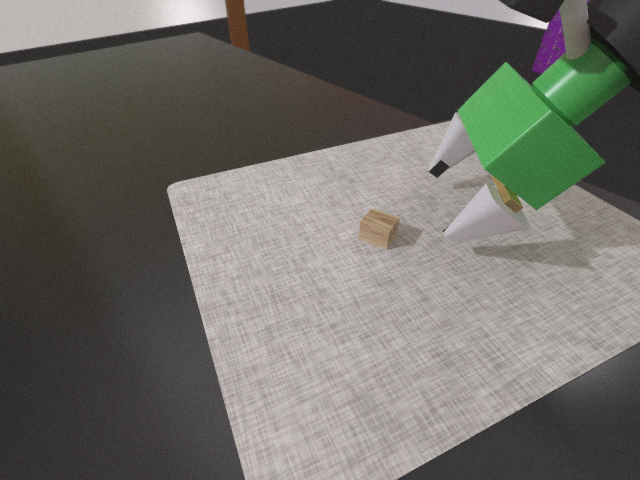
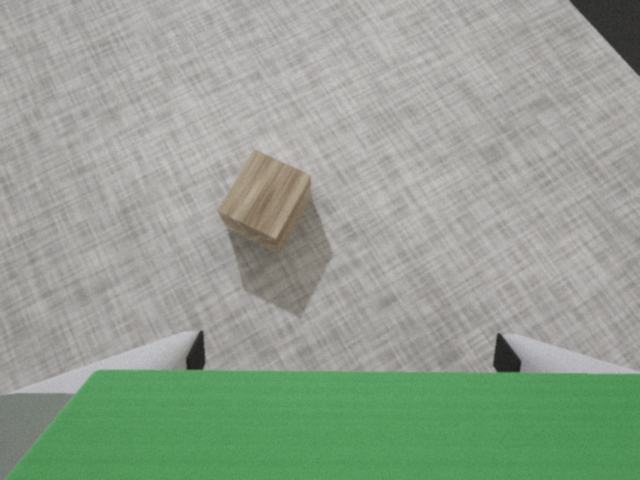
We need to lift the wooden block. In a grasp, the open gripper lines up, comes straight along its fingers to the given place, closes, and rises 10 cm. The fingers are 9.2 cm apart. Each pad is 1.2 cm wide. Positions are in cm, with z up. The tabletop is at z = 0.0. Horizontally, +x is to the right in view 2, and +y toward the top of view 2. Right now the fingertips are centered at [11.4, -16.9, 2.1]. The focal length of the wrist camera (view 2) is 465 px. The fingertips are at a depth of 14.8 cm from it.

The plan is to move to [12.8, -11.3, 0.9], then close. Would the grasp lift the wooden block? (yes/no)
no

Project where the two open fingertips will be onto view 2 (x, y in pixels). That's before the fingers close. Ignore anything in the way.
[261, 197] and [503, 200]
